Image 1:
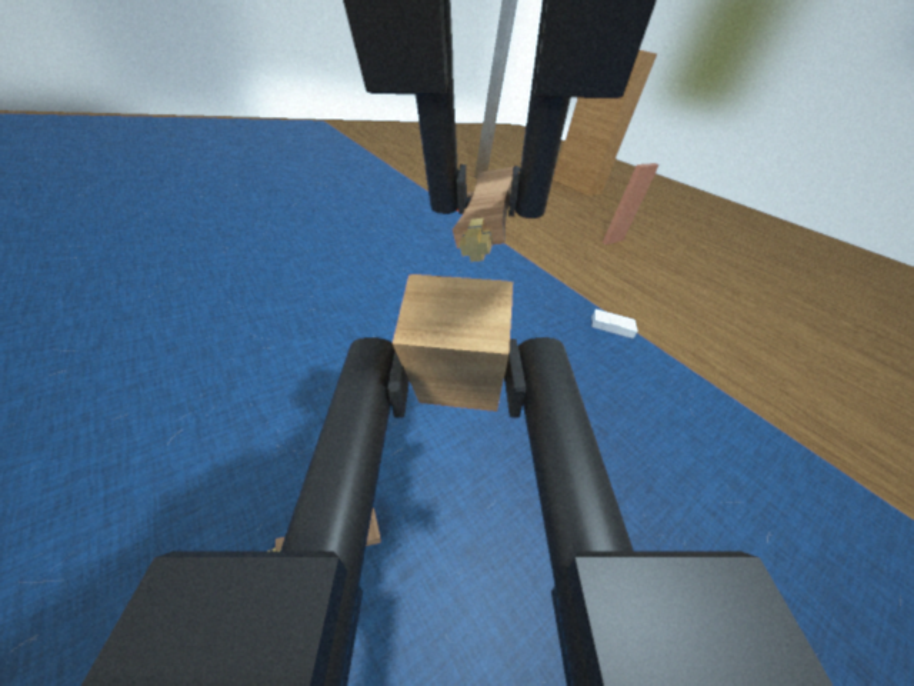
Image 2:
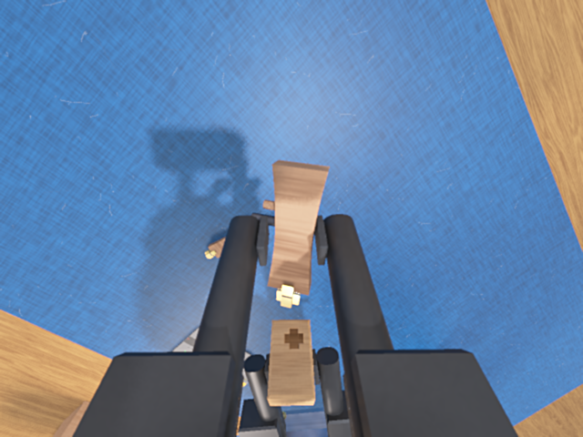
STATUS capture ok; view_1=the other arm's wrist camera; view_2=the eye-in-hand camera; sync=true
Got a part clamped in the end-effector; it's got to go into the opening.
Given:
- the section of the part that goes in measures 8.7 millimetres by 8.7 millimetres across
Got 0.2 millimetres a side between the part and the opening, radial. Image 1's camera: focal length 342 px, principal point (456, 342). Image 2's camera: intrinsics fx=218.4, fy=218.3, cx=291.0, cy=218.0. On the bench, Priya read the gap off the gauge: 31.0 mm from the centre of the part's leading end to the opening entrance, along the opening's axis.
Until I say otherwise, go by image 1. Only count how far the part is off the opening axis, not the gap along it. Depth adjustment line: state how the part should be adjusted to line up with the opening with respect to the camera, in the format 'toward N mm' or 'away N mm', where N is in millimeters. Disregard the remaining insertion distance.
toward 3.9 mm

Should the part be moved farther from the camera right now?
No

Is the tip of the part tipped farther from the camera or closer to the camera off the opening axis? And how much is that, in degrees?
closer, 14°

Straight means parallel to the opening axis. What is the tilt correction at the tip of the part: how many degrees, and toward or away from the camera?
14° away from the camera

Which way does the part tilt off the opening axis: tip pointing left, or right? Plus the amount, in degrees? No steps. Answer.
left, 6°

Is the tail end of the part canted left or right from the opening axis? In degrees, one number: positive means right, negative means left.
6

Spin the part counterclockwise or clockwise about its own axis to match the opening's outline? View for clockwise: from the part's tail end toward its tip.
counterclockwise

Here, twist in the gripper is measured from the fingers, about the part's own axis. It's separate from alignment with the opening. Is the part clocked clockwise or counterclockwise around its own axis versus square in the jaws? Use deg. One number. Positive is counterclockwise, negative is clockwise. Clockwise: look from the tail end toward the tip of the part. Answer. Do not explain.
-13
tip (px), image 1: (474, 249)
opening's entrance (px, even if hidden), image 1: (469, 333)
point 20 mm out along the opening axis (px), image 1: (477, 270)
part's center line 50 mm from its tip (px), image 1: (497, 181)
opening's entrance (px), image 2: (293, 338)
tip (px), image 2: (288, 298)
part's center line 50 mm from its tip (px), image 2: (300, 177)
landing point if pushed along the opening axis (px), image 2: (289, 330)
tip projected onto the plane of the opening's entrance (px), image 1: (461, 340)
